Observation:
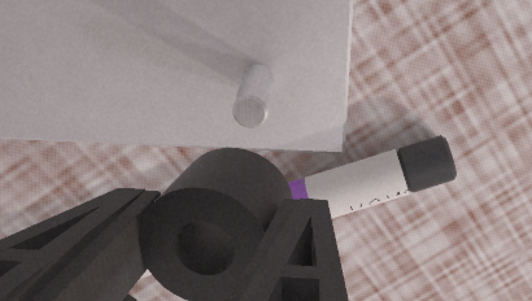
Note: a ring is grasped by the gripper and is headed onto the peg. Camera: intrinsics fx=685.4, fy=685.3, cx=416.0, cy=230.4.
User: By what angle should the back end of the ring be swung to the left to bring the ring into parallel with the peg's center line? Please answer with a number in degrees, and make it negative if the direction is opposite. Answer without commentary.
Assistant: -10
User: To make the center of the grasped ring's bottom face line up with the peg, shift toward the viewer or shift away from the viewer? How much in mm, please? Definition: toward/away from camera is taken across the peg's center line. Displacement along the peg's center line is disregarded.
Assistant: Toward, 1.7 mm
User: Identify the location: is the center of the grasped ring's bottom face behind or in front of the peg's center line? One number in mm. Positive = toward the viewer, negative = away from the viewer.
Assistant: -1.7
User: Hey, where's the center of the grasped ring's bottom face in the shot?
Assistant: (237, 200)
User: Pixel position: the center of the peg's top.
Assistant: (250, 112)
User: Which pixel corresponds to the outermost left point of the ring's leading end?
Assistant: (181, 183)
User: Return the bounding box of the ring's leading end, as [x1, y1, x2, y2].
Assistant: [181, 146, 293, 251]
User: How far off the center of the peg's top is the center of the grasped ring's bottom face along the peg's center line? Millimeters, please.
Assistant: 37.3 mm
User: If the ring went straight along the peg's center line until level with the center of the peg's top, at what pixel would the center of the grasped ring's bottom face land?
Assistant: (254, 122)
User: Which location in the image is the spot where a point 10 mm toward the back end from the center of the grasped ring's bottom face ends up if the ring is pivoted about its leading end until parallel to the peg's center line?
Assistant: (231, 230)
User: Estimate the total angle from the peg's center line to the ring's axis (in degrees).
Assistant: 10°
